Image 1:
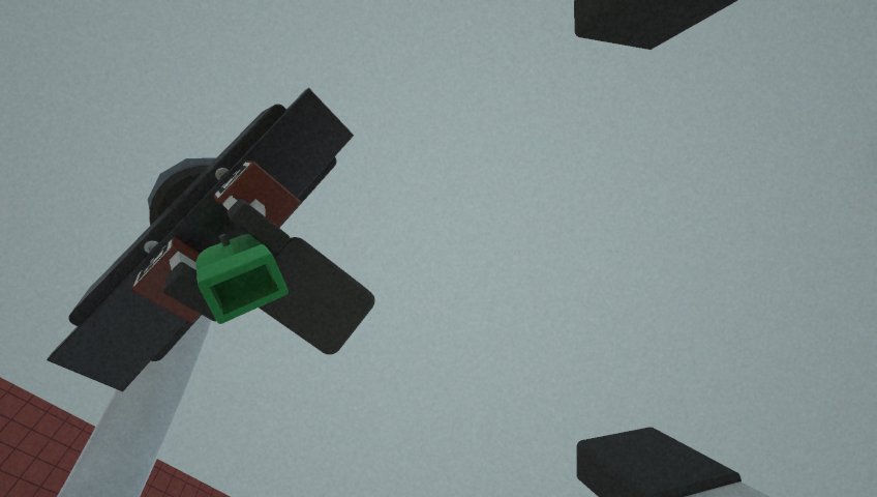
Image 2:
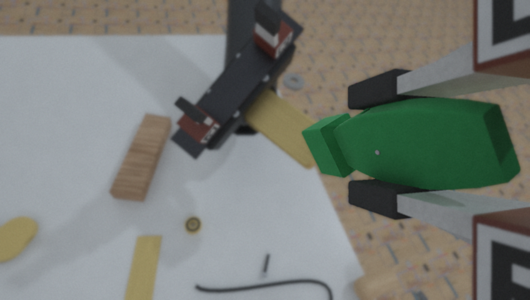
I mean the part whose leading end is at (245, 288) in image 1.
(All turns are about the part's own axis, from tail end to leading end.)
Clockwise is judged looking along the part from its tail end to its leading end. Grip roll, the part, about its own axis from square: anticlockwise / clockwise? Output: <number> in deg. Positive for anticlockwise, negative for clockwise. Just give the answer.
+28

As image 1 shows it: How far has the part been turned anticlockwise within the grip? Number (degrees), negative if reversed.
-28

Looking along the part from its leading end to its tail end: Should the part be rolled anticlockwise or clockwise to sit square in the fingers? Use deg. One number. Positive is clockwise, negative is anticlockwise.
-28
